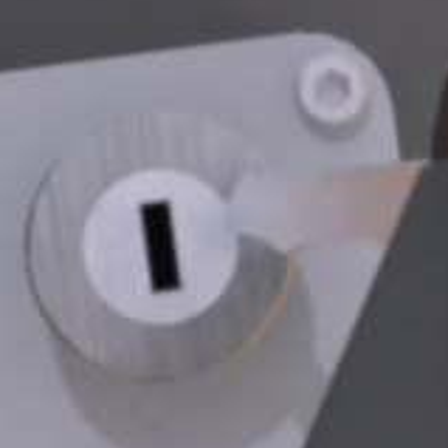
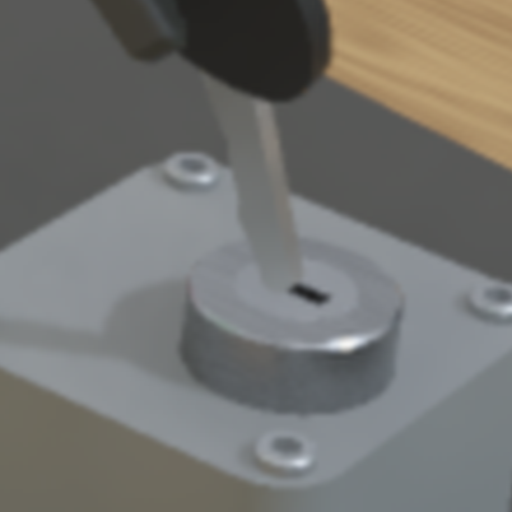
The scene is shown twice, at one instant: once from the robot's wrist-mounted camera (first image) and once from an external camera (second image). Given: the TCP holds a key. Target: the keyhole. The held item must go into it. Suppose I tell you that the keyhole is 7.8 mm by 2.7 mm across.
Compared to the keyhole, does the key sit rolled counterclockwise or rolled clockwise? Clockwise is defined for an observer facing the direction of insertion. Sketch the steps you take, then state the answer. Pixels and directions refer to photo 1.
Across its tip, its midline runs from (236, 206) to (237, 232)
Matched to the keyhole, that would run from (234, 207) to (238, 232)
So it's rolled about 7° clockwise
Answer: clockwise

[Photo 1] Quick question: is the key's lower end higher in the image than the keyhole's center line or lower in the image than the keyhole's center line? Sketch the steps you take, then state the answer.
Tip at (236, 219), keyhole at (160, 246)
Gap along the axis ≈ 3.8 mm
Pushed straight in, it lands at (233, 218)
Its miss has a component of 27.7 px up in the image
Scale that way ≈ 11.75 px/mm
Offset = 27.7 / 11.75 = 2.4 mm
Answer: higher

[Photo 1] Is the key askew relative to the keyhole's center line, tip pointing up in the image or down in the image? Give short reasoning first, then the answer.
Tip at (236, 219)
20 mm back along its center line: (360, 213)
If it were straight, that would be at (257, 225)
The difference has a component of 11.5 px up in the image
At about 13.41 px/mm, that's 11.5 / 13.41 = 0.9 mm
Its rear end leans asin(0.9 / 20) = 3° that way, so its tip points down in the image
Answer: down

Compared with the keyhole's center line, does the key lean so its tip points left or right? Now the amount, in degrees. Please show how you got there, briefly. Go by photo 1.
Tip at (236, 219)
20 mm back along its center line: (360, 213)
If it were straight, that would be at (257, 225)
The difference has a component of 105.2 px right
At about 13.24 px/mm, that's 105.2 / 13.24 = 7.9 mm
Its rear end leans asin(7.9 / 20) = 23° that way, so its tip points left
Answer: left, 23°
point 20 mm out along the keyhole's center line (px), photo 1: (171, 256)
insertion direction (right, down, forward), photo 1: [-0.14, 0.01, 0.99]
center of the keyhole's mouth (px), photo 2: (296, 288)
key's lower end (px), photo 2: (277, 284)
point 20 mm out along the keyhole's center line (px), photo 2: (317, 122)
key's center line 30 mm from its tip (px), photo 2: (235, 87)
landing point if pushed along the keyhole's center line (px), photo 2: (273, 316)

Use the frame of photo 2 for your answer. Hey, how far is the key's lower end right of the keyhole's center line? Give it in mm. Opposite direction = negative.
-2.0

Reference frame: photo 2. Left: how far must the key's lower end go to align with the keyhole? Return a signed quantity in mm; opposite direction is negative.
-2.0

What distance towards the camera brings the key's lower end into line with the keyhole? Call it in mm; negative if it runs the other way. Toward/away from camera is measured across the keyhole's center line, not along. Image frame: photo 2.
-6.3

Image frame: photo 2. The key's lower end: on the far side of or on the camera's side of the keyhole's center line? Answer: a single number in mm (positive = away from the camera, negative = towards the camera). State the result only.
-6.3
